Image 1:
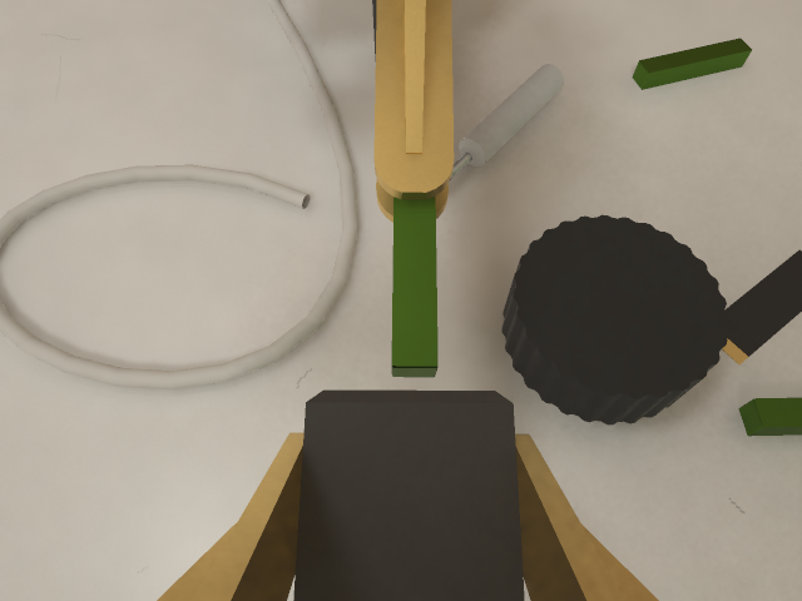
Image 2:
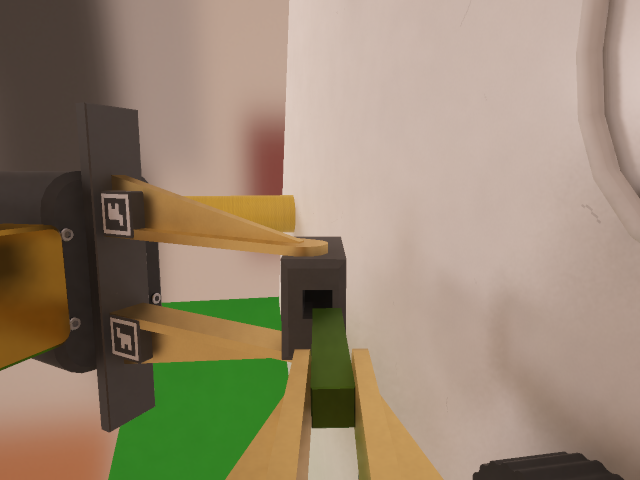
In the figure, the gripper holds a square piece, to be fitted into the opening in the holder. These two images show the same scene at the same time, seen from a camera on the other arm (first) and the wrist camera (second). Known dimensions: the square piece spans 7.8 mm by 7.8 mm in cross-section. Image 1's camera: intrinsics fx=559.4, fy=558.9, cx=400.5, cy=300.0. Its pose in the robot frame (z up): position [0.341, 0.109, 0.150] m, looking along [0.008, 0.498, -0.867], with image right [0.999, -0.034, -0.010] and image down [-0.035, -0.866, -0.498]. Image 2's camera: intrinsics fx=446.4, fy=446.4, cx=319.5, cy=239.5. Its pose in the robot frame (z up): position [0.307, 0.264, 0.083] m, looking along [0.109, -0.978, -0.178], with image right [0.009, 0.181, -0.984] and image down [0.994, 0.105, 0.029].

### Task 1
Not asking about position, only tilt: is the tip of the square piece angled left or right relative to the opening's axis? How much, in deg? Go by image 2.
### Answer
left, 1 degree

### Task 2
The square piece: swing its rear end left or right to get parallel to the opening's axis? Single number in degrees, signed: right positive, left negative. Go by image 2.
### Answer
-1

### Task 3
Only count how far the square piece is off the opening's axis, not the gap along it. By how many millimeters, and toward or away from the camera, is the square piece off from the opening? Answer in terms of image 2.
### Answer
3.2 mm away from the camera.

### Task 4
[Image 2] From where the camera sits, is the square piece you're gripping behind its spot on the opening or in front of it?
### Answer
Behind

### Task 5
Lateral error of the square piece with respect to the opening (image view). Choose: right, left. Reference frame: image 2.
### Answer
Right

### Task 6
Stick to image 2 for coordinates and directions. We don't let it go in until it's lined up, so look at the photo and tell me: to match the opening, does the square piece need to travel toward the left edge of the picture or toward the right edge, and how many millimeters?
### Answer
Toward the left edge, 2.8 mm
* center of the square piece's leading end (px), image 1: (414, 372)
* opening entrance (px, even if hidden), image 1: (394, 398)
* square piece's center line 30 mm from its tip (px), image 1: (414, 219)
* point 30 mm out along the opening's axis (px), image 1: (396, 234)
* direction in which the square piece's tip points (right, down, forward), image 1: [-0.01, 0.94, -0.34]
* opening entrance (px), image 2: (317, 304)
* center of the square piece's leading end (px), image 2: (327, 321)
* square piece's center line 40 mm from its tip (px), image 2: (332, 392)
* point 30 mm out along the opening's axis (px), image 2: (315, 345)
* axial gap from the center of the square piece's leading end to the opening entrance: 4.9 mm
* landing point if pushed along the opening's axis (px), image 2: (327, 315)
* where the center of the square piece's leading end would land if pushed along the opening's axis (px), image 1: (414, 401)
